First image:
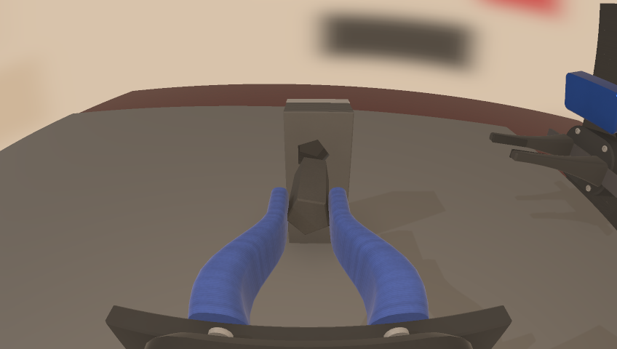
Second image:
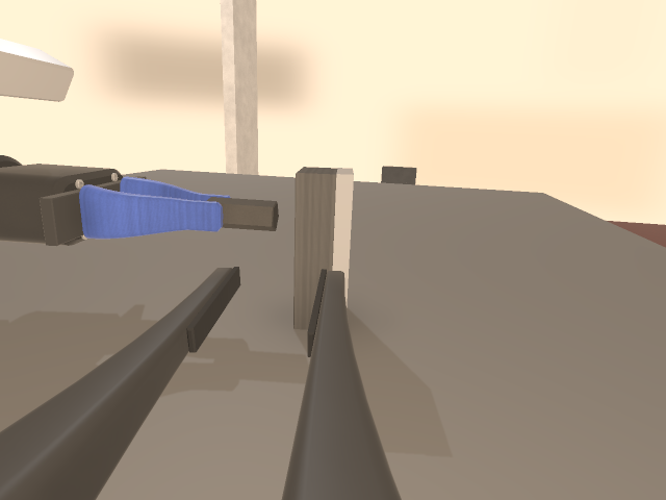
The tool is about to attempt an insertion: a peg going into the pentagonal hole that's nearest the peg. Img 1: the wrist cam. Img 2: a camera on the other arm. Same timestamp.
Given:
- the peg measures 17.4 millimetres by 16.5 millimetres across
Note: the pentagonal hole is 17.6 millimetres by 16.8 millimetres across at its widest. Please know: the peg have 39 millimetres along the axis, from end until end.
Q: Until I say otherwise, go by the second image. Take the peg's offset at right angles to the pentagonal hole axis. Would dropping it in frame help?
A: No
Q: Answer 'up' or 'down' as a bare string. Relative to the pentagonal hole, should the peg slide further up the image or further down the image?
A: up
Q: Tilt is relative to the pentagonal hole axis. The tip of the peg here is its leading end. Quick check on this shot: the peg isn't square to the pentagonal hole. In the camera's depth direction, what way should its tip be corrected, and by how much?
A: Away from the camera, 2.2°
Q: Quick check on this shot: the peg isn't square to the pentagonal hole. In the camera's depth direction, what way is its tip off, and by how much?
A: Toward the camera, 2.2°
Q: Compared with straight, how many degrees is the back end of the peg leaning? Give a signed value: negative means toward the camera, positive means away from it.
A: +2.2°
